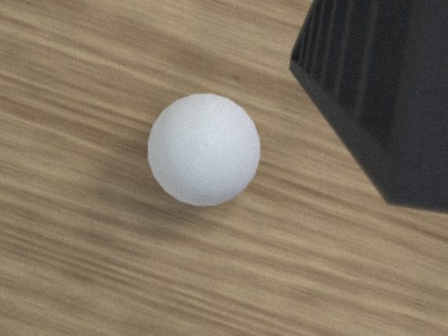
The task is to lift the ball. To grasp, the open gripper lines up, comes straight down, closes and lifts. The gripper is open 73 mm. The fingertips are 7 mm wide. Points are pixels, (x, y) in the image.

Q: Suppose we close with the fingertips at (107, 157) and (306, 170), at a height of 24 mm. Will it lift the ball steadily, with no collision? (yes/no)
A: yes
